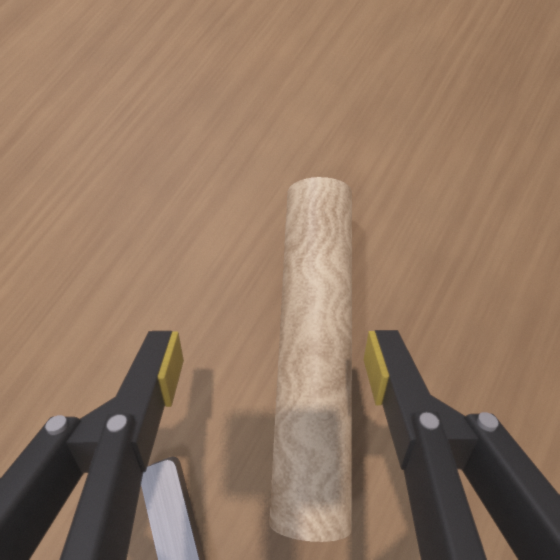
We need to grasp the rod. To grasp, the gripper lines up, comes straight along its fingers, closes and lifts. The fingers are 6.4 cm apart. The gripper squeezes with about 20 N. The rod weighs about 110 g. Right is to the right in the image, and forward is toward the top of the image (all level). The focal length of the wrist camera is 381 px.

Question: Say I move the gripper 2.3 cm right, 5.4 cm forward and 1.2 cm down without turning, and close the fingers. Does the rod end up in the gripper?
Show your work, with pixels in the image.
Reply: Open fingertips: (253, 217) and (406, 217)
Their height above the table: 7.2 cm
Way in: clear.
Between the pads: nothing. They close 3.8 cm to the side of it.
Answer: No.

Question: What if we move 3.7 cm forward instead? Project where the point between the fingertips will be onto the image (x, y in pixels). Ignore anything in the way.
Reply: (274, 246)
